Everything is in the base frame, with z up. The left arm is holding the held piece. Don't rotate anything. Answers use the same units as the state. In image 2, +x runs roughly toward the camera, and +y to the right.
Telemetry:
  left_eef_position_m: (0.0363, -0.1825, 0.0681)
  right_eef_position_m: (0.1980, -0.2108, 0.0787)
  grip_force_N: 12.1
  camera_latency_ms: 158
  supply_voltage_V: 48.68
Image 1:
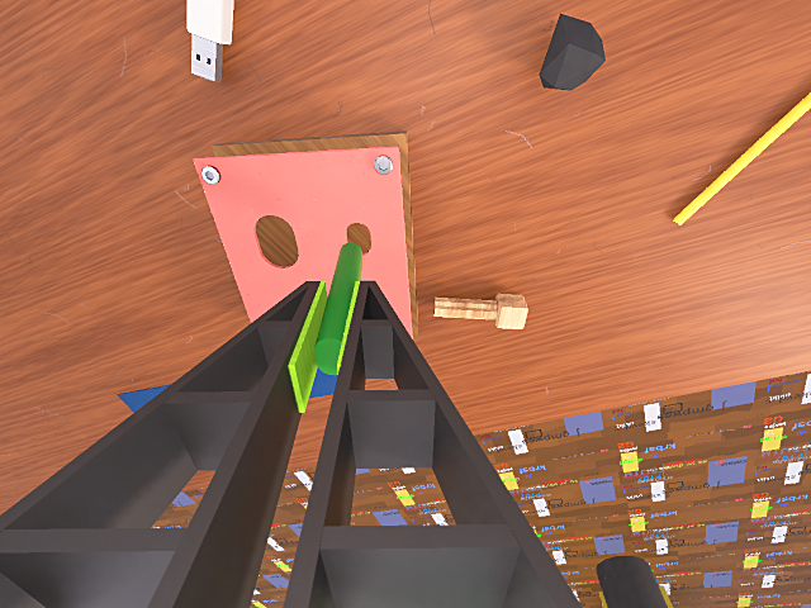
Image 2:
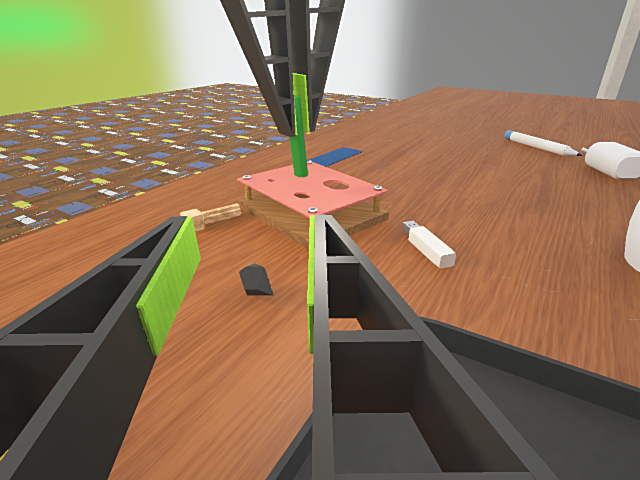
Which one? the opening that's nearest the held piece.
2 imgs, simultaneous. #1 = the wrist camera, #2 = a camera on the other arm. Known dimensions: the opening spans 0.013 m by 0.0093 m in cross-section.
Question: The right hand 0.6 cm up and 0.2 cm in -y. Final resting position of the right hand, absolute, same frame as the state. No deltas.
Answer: (0.1980, -0.2128, 0.0847)
